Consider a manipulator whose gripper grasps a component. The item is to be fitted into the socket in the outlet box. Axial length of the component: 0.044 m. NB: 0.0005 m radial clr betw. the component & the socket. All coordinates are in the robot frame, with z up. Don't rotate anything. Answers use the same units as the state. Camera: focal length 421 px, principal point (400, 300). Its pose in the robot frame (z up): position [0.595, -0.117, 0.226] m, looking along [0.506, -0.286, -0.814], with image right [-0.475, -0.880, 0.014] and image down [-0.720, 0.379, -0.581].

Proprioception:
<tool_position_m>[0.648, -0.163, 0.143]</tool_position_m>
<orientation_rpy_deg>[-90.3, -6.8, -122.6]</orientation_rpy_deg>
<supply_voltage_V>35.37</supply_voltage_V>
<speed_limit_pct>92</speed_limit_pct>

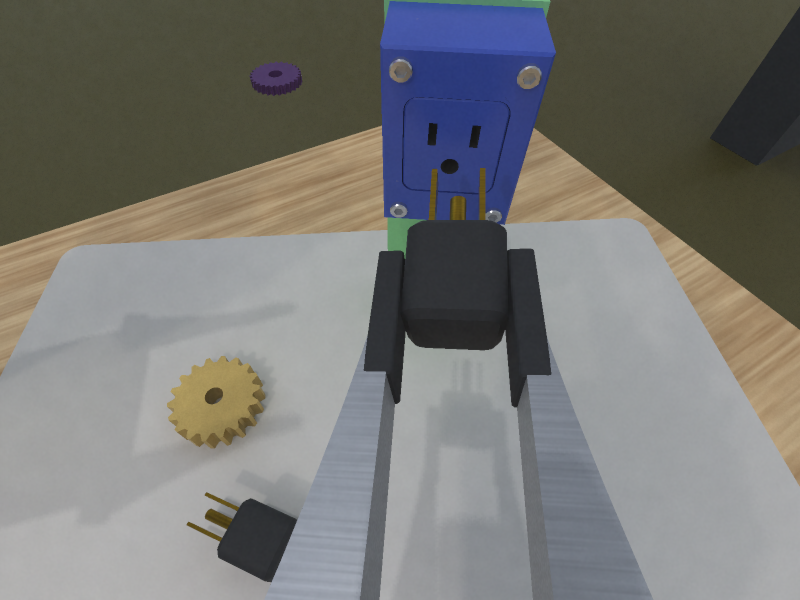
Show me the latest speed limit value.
92%
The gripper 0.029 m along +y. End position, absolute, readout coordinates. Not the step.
[0.648, -0.134, 0.143]
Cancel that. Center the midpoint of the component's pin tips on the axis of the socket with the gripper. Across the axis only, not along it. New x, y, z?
[0.649, -0.161, 0.143]
